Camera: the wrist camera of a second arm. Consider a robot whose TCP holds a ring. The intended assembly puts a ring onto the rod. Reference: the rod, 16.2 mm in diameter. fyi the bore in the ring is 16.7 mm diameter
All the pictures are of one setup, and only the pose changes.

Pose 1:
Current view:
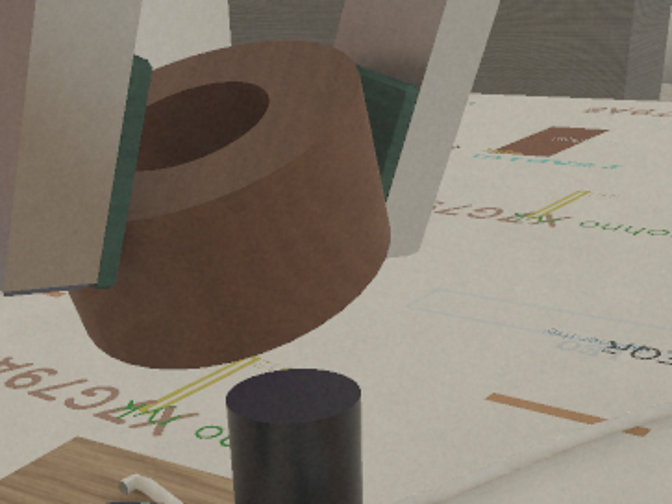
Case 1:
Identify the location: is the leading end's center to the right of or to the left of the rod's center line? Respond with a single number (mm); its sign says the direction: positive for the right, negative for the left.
-6
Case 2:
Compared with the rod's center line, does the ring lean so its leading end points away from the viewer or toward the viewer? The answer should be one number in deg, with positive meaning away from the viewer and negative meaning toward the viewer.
14
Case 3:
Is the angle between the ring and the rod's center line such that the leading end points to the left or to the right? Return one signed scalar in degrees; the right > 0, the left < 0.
12
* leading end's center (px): [233, 270]
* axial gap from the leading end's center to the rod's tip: 17 mm

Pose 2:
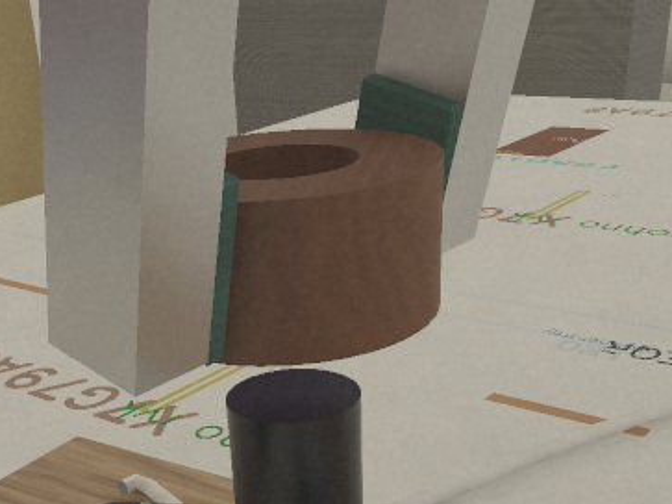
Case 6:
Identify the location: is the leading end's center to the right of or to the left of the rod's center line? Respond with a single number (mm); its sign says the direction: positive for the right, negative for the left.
0
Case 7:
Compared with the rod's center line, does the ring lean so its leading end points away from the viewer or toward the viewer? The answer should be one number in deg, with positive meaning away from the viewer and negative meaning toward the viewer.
0
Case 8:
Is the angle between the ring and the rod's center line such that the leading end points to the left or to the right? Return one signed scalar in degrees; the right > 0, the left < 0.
0
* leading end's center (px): [288, 310]
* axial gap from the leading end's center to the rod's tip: 10 mm

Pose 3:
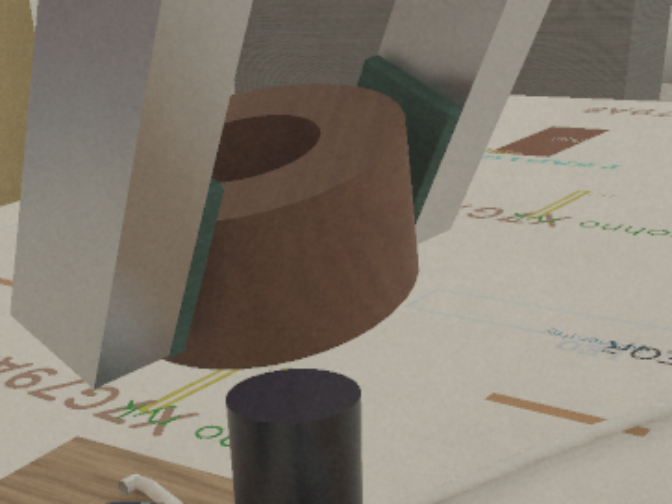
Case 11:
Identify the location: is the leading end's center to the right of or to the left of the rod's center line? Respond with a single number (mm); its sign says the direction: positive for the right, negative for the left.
-2
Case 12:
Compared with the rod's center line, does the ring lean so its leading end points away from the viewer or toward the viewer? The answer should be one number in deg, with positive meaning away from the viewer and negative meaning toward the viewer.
10
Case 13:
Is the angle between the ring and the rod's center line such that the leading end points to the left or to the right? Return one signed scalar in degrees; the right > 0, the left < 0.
7
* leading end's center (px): [269, 288]
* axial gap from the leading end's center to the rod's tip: 13 mm

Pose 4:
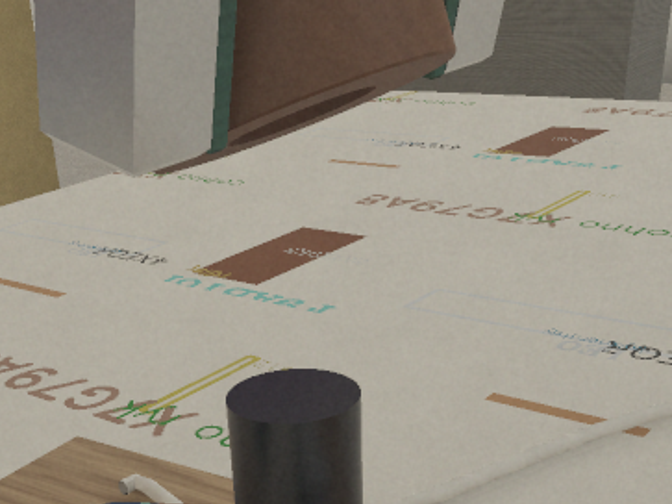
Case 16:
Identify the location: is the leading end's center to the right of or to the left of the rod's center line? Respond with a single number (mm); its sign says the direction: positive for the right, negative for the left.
2
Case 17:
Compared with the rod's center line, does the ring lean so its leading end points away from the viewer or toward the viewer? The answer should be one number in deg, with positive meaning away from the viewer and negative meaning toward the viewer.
-14
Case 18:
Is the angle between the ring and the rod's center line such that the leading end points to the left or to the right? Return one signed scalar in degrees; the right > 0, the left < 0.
16
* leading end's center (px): [300, 117]
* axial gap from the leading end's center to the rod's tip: 30 mm

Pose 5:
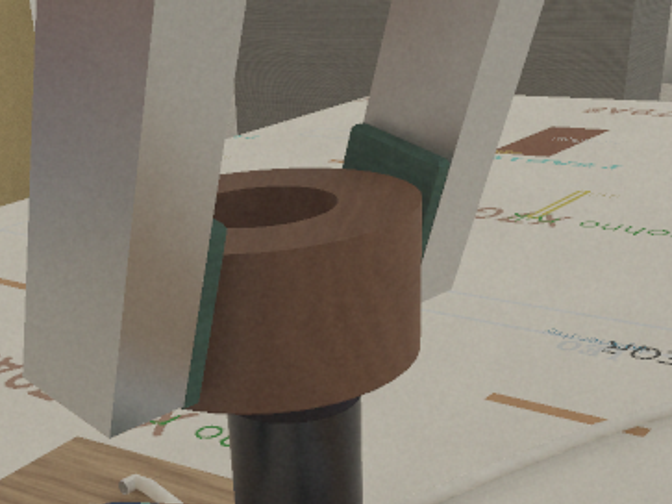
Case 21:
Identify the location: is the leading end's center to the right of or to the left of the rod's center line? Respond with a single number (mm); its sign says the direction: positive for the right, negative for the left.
-2
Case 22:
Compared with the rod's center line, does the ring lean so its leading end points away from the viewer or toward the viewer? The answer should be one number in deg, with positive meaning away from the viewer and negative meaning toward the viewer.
0
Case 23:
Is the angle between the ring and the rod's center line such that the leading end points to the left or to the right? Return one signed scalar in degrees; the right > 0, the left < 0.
0
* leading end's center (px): [269, 352]
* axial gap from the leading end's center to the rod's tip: 7 mm

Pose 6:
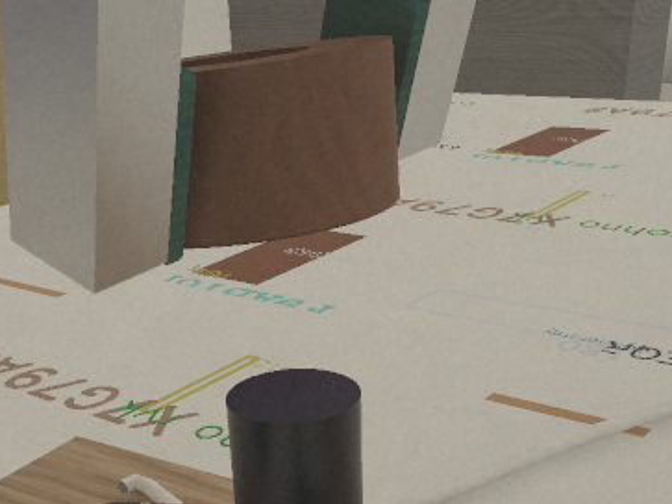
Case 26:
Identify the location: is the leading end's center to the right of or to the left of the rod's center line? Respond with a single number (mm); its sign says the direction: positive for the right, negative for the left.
-4
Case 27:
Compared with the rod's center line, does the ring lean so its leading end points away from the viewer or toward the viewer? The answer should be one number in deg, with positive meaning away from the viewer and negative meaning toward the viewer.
-4
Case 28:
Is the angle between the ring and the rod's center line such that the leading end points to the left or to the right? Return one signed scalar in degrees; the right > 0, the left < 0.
3
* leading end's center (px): [251, 213]
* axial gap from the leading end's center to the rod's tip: 20 mm

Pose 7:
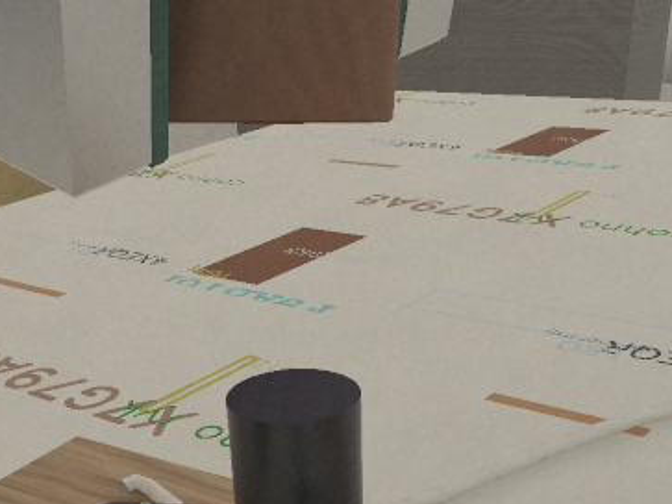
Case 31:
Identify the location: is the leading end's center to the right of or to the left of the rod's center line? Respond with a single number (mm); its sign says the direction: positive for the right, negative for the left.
-5
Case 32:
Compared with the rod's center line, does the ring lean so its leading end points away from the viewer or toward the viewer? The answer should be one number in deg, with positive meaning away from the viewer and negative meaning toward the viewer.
-8
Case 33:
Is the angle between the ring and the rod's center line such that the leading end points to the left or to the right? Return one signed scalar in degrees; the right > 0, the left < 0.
-5
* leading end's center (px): [234, 120]
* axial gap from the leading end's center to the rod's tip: 30 mm

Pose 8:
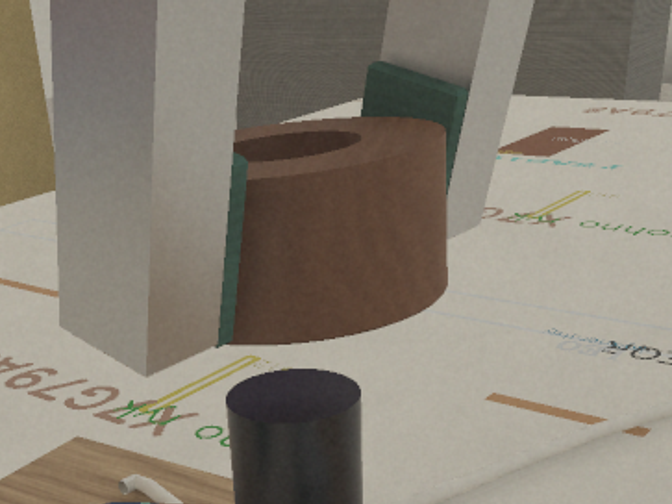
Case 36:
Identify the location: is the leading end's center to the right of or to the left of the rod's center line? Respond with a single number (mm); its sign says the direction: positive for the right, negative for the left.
1
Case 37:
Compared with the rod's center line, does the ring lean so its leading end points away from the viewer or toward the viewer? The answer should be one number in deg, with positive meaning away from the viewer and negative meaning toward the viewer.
-2
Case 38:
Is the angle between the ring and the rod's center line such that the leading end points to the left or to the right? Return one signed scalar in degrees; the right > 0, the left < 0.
2
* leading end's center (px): [297, 295]
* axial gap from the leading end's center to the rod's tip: 11 mm
